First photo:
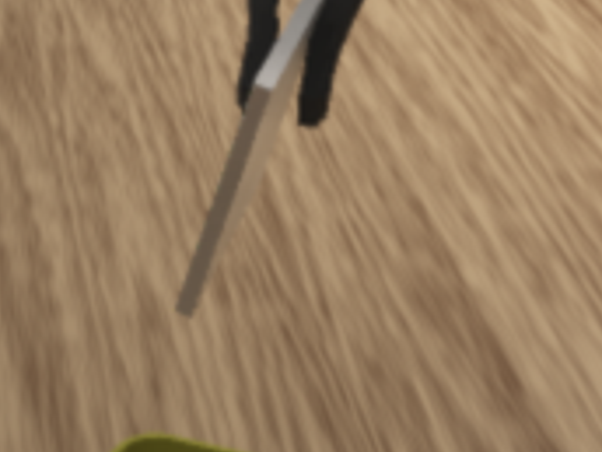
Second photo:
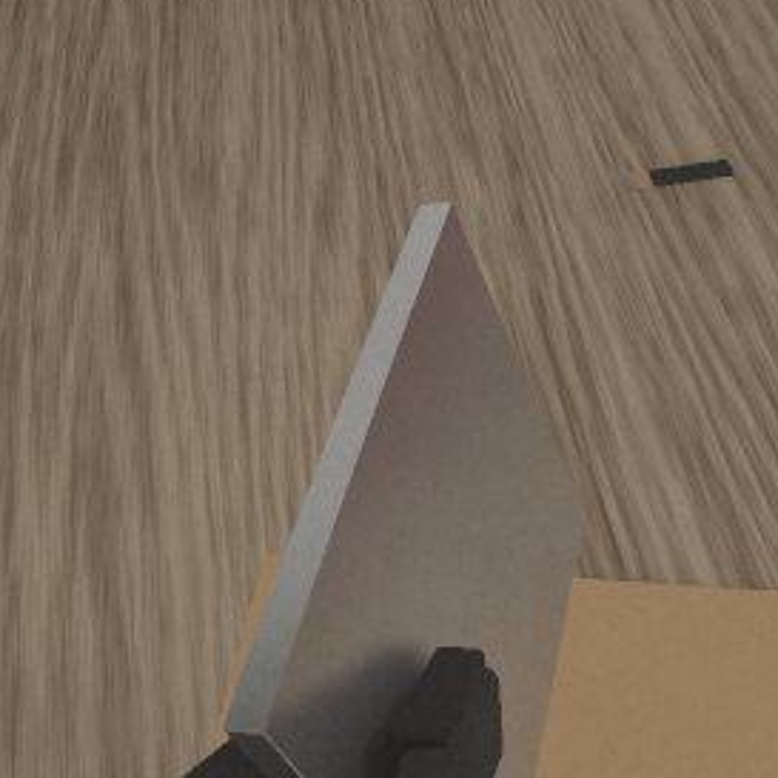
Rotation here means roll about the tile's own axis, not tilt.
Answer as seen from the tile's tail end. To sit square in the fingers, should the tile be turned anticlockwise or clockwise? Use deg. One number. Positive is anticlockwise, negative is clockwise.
-12

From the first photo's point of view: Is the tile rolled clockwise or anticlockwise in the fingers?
clockwise

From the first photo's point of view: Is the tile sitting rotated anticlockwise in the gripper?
no
